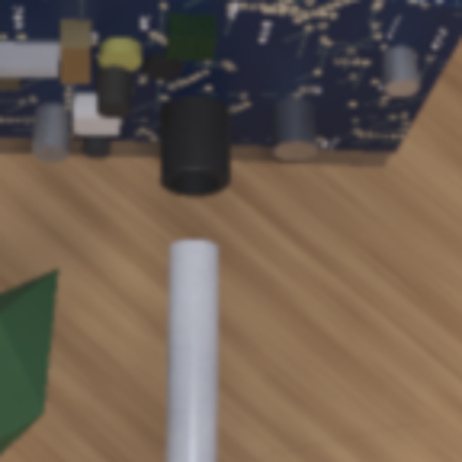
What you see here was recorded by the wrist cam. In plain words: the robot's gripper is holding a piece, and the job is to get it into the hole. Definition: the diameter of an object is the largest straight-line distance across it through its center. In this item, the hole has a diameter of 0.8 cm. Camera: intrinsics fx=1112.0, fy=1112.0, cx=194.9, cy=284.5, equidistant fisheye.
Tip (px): [193, 247]
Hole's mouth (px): [195, 183]
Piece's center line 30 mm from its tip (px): [191, 437]
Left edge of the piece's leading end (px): [169, 247]
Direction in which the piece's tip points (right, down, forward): [0.01, -0.97, 0.26]
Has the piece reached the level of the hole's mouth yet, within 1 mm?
No
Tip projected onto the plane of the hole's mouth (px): [193, 176]
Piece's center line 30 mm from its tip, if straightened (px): [194, 434]
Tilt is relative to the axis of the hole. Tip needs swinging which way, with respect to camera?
Away from the camera.
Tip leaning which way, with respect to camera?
Toward the camera.
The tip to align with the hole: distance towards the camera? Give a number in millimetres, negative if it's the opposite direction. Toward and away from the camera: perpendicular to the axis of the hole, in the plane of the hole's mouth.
-2.9
